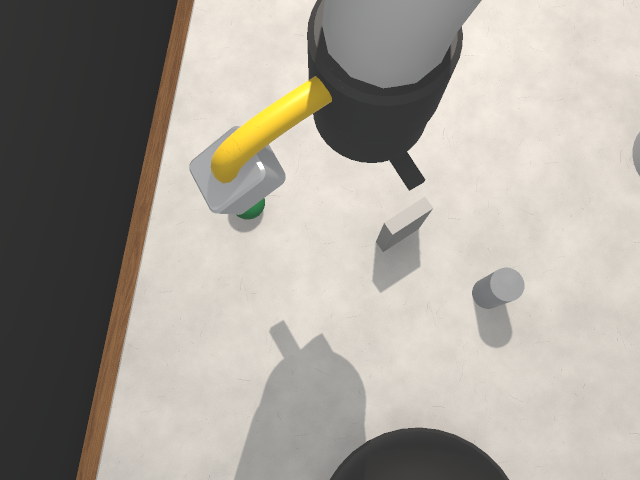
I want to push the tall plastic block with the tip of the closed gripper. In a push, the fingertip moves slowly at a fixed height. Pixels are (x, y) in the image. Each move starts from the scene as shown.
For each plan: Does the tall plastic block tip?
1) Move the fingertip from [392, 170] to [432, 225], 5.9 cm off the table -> Yes
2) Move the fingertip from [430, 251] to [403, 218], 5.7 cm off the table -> Yes
